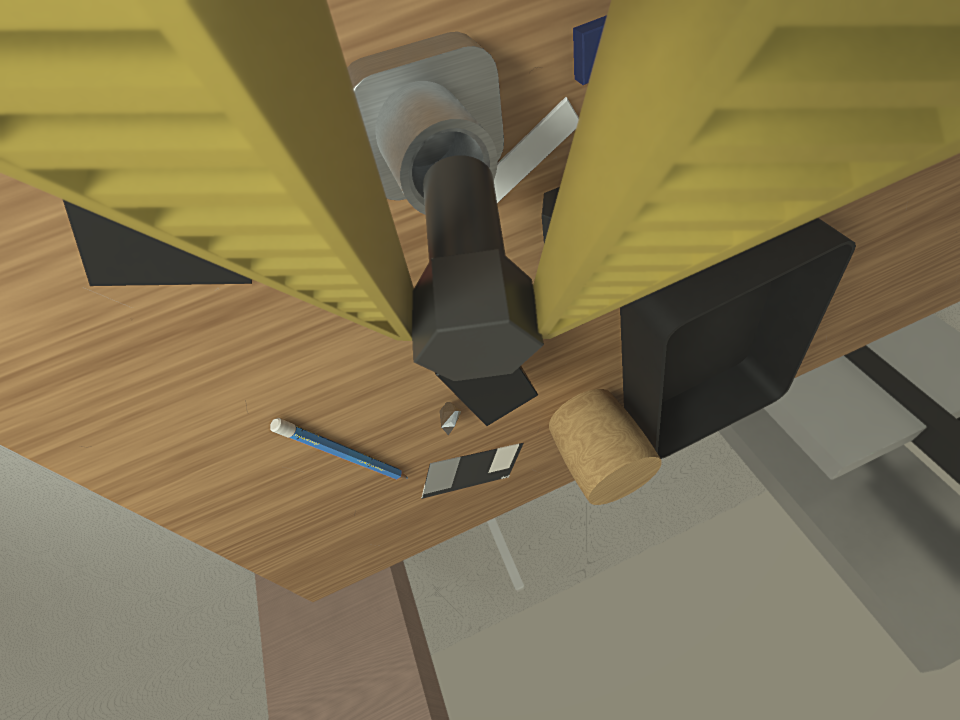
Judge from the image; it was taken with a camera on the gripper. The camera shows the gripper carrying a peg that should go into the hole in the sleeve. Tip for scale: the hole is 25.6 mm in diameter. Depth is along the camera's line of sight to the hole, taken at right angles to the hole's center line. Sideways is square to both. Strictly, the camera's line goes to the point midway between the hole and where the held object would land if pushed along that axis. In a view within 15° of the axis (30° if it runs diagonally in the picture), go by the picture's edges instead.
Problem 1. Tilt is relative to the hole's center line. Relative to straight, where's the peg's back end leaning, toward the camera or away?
It's leaning away from the camera.
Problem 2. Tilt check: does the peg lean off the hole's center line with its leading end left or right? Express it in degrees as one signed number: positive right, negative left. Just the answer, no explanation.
+20
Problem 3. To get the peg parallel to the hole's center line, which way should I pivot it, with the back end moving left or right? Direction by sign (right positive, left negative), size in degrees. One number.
+20
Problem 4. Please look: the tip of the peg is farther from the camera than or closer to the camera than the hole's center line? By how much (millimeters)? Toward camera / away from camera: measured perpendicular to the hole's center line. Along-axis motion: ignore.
0.1 mm farther
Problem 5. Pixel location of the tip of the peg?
[458, 184]
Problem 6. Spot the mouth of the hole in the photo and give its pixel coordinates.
[450, 172]
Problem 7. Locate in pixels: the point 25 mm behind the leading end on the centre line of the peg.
[465, 244]
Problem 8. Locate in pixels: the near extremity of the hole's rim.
[429, 142]
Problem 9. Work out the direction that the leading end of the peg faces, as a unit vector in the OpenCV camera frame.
[-0.11, -0.89, 0.44]
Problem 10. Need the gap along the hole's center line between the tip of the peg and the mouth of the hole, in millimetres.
8.2
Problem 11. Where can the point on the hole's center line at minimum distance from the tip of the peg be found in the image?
[458, 183]
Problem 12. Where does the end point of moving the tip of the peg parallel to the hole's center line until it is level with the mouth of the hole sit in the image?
[450, 172]
